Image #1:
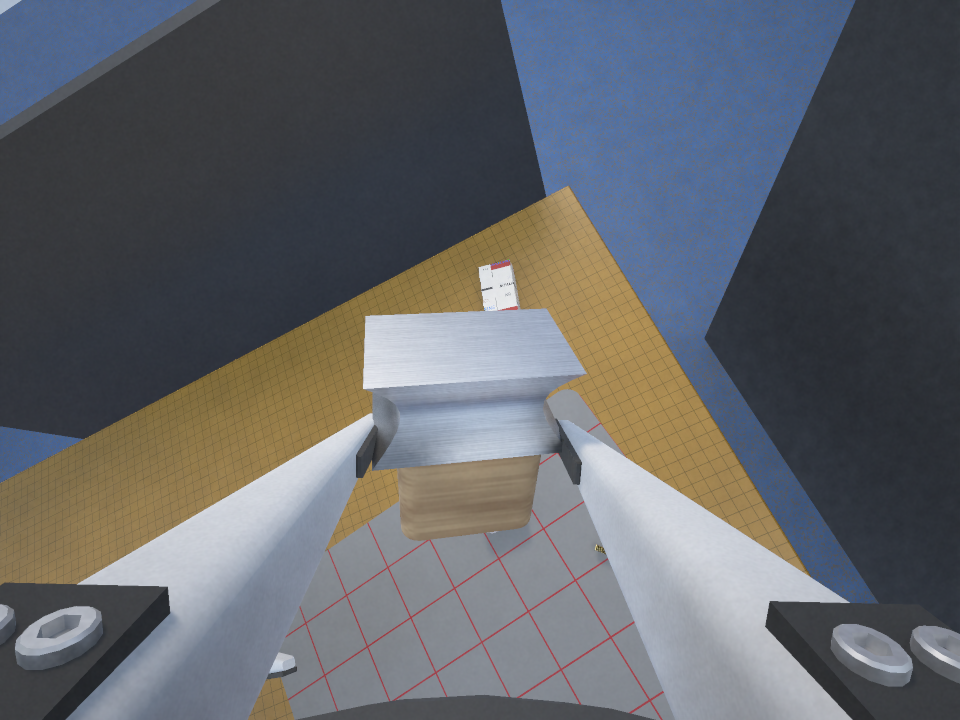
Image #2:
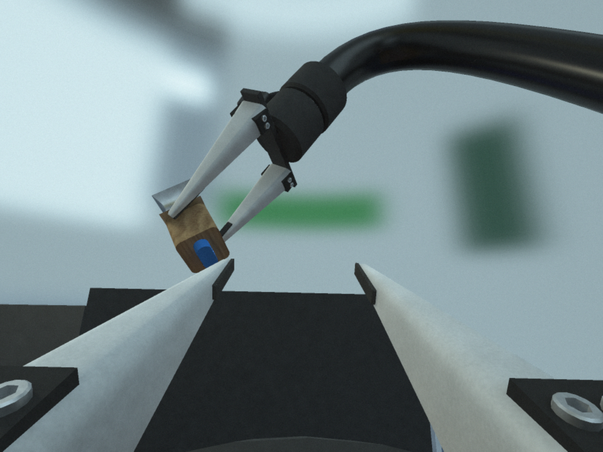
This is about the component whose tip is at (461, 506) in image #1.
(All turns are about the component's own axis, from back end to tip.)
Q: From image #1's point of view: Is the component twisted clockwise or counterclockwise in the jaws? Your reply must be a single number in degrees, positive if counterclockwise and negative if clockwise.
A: +10
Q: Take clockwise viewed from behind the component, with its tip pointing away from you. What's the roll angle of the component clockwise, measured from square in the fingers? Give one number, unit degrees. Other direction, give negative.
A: -10
